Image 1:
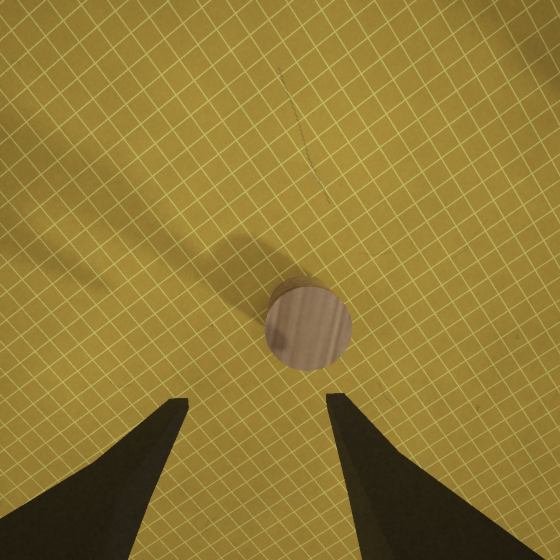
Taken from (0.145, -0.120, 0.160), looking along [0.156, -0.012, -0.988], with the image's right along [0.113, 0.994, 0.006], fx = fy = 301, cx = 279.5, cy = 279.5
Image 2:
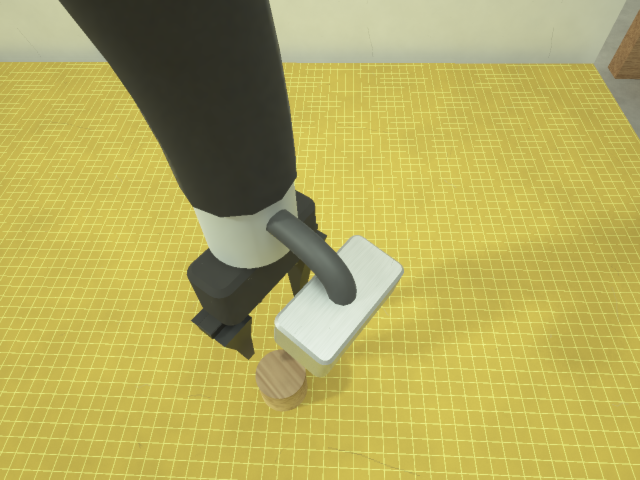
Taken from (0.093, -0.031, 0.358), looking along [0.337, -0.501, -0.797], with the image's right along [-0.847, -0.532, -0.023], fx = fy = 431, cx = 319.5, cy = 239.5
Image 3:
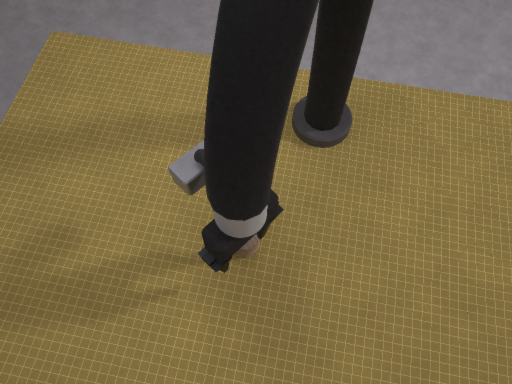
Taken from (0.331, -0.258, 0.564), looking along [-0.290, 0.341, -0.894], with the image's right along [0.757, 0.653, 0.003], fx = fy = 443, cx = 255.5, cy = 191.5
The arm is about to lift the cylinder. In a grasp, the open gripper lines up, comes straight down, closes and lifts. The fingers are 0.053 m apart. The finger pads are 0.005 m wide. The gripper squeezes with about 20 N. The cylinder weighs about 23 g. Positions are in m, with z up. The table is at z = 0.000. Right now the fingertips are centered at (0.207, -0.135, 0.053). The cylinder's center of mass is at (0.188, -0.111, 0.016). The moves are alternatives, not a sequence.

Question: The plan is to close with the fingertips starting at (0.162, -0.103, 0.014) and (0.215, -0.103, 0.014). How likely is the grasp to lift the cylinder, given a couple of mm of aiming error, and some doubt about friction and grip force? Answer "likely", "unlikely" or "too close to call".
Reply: likely

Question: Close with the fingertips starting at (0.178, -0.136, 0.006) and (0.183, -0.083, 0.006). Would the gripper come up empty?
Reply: No
